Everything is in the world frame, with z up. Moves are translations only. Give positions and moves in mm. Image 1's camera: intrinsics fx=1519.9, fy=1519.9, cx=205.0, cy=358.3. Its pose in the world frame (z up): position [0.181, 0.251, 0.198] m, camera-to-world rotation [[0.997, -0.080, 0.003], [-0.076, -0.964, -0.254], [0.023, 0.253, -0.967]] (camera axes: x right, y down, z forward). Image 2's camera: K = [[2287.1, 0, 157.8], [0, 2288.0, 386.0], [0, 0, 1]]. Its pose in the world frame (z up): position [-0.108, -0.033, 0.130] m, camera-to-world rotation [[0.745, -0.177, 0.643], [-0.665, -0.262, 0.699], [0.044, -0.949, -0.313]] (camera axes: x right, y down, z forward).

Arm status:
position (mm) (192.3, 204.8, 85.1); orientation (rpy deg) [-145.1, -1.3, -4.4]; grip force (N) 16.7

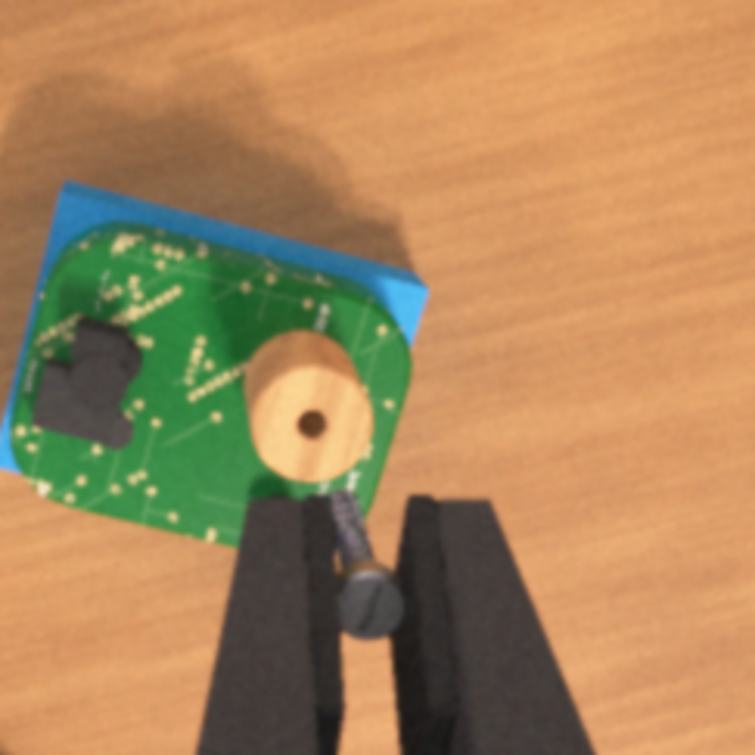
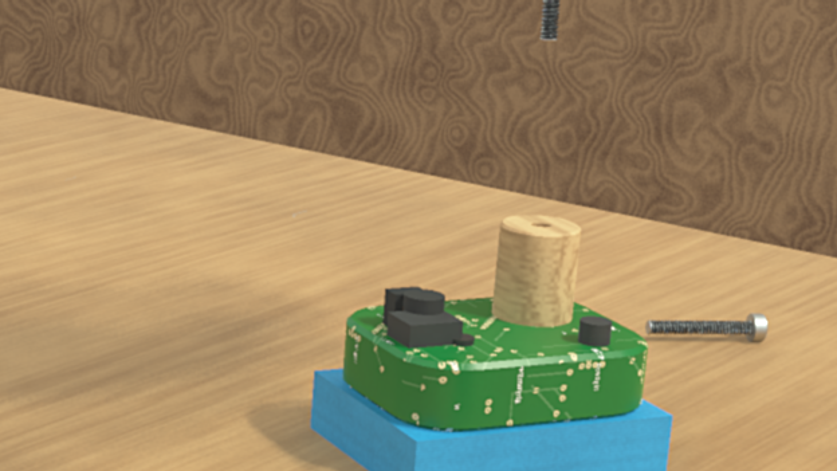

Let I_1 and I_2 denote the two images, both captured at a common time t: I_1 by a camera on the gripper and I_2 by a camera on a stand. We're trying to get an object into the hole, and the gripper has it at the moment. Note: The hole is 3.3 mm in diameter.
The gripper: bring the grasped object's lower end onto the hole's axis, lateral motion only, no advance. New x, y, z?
(192.3, 202.7, 85.1)
